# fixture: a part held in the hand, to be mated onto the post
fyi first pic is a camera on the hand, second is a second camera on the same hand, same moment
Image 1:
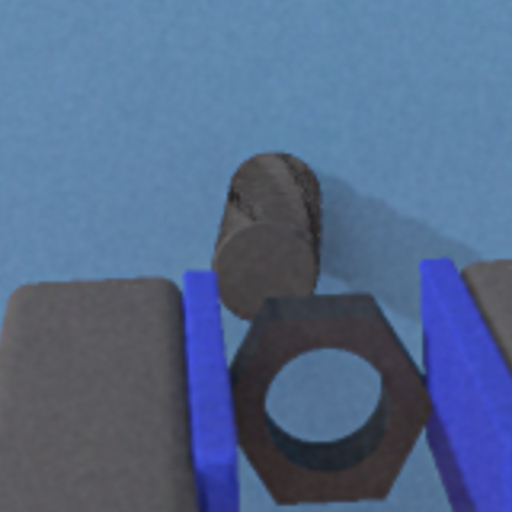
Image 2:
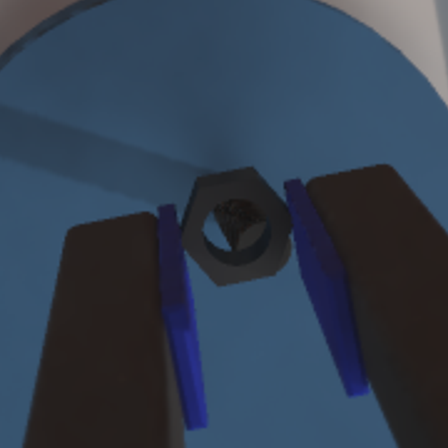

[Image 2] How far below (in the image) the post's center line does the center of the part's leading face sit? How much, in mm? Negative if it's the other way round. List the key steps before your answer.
Leading end at (233, 218), post at (264, 248)
Gap along the axis ≈ 4.3 mm
Pushed straight on, it lands at (227, 208)
Its miss has a component of 41.6 px up in the image
Scale that way ≈ 9.76 px/mm
Offset = 41.6 / 9.76 = 4.3 mm
Final answer: -4.3
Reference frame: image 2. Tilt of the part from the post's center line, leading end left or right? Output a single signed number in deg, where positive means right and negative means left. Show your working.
Leading end at (233, 218)
10 mm back along its center line: (241, 246)
If it were straight, that would be at (249, 244)
The difference has a component of 8.6 px left
At about 10.95 px/mm, that's 8.6 / 10.95 = 0.8 mm
Its back end leans asin(0.8 / 10) = 5° that way, so its leading end points right
Final answer: 5
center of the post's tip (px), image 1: (264, 272)
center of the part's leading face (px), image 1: (320, 382)
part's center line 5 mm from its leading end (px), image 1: (327, 410)
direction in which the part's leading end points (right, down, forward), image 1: [-0.05, -0.08, 1.00]
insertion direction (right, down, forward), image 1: [0.03, -0.09, 1.00]
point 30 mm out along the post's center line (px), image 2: (327, 347)
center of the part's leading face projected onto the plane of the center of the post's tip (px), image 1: (321, 359)
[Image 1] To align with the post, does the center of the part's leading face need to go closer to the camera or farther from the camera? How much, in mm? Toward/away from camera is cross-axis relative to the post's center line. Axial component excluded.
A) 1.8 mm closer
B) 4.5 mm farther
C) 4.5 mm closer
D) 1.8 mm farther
C
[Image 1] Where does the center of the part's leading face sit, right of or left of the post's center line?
right
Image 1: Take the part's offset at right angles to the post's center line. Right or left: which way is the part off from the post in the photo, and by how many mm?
Right, 3.5 mm
